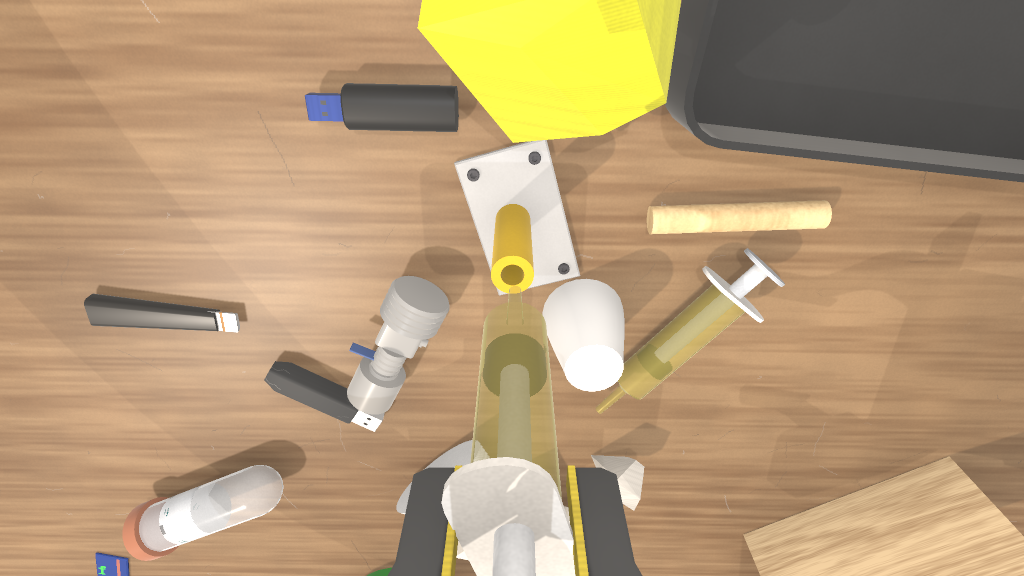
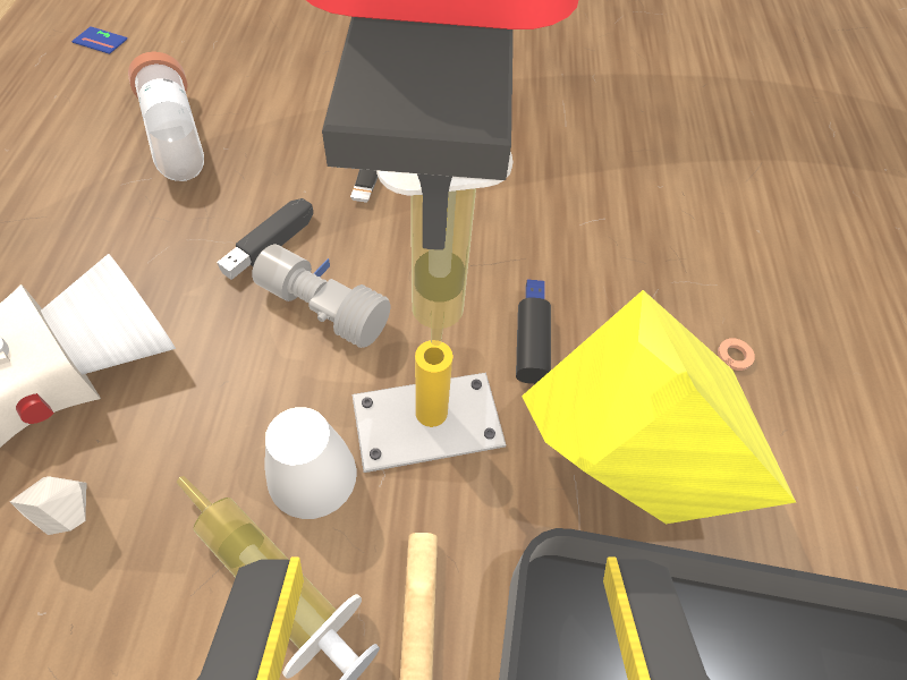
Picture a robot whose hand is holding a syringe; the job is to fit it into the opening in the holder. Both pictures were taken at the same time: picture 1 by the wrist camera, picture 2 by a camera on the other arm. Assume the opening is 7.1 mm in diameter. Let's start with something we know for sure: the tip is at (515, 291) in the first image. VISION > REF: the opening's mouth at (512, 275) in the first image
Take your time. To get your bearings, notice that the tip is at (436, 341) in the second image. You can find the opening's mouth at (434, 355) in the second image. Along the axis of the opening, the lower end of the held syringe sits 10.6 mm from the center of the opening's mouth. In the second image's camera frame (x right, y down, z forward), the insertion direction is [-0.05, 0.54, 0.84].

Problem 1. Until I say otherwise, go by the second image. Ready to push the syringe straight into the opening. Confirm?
Yes. It's lined up and straight, so push it straight in.
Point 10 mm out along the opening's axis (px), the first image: (512, 291)
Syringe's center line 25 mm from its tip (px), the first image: (514, 342)
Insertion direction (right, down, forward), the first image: [0.00, -0.49, 0.87]
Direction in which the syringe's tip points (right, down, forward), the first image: [0.00, -0.49, 0.87]
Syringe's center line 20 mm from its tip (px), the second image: (437, 305)
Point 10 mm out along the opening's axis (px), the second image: (434, 340)
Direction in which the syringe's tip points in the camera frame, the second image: [-0.05, 0.55, 0.84]
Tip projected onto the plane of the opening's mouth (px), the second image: (435, 358)
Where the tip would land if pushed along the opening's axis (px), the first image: (515, 273)
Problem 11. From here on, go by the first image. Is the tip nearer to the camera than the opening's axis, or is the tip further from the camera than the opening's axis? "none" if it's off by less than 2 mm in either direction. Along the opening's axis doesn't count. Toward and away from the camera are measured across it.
none
